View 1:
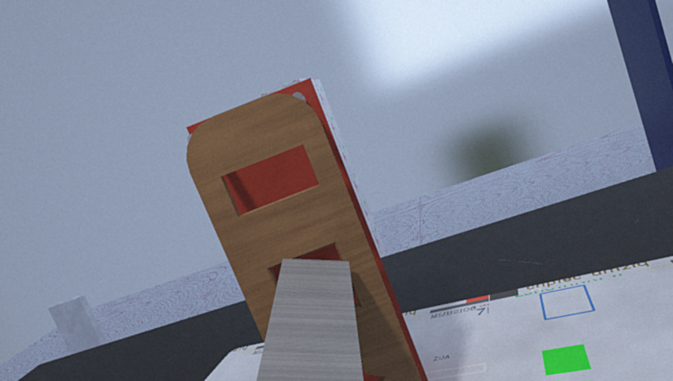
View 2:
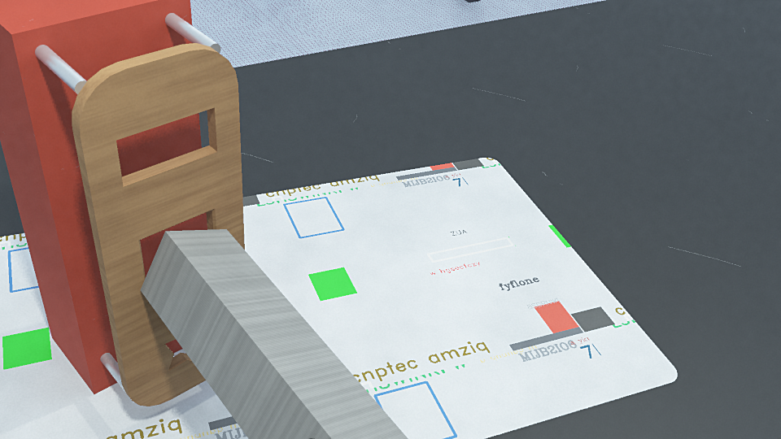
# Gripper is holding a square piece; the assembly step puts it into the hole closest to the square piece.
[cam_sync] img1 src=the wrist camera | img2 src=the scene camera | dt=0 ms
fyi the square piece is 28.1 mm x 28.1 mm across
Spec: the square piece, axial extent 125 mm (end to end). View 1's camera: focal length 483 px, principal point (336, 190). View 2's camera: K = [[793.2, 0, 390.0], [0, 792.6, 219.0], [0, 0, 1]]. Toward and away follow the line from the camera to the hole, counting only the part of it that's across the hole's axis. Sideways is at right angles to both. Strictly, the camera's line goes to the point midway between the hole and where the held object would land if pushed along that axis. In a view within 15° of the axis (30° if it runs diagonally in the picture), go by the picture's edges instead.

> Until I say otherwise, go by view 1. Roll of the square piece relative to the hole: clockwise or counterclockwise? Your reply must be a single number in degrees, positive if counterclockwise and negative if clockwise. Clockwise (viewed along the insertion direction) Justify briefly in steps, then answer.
Across its tip, its midline runs from (283, 288) to (345, 290)
Matched to the hole, that would run from (285, 300) to (343, 278)
So it's rolled about 24° clockwise
Answer: -24
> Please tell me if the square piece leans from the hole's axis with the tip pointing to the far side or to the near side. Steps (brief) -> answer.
If it were straight, the square piece would be seen about 20° from end-on
It's seen about 26° from end-on
Its tail end leans 26 - 20 = 6° to the far side, so its tip points to the near side
Answer: Near side
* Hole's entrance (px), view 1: (314, 288)
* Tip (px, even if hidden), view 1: (314, 289)
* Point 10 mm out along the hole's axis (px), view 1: (314, 296)
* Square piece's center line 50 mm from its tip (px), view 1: (311, 357)
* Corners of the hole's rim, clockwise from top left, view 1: (269, 269), (334, 244), (359, 306), (295, 331)
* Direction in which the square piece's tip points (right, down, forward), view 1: [-0.02, -0.25, 0.97]
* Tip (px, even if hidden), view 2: (183, 258)
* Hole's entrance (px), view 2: (181, 256)
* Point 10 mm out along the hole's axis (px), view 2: (195, 269)
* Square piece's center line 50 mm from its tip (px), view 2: (252, 345)
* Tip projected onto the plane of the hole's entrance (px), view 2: (181, 256)
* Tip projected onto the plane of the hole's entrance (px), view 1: (314, 288)
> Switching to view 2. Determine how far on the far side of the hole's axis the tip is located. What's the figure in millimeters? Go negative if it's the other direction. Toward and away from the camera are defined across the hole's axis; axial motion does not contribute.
0.0
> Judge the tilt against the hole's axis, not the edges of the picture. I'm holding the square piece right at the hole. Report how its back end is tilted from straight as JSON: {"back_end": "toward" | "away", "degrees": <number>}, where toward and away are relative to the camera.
{"back_end": "away", "degrees": 4}
